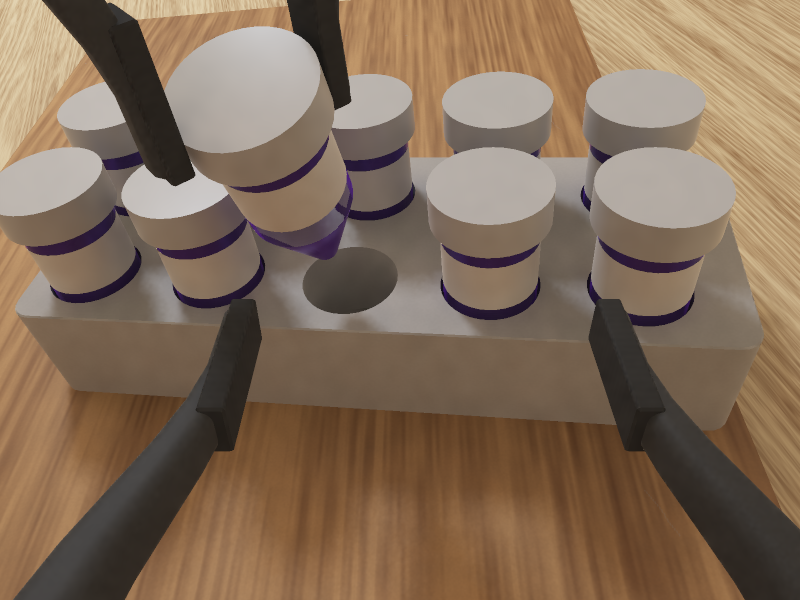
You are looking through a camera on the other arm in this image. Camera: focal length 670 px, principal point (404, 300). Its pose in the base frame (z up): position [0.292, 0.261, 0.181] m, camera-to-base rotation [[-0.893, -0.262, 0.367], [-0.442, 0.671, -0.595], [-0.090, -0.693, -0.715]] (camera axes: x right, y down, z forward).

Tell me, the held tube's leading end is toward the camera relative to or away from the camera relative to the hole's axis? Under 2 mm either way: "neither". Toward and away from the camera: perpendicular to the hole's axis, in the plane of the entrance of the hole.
toward
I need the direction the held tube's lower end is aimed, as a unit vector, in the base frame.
[0.06, -0.31, -0.95]
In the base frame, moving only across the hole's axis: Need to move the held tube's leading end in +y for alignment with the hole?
no
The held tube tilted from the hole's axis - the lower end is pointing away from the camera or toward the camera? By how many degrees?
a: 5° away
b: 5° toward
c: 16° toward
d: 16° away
d
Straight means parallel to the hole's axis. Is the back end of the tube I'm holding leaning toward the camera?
Yes.
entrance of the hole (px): (350, 278)
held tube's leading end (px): (326, 249)
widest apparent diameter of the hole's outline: 96 px
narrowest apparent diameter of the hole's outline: 65 px
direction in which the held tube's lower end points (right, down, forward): [0.16, 0.44, 0.88]
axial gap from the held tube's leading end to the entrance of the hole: 16.0 mm
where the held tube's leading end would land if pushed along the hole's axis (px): (335, 288)
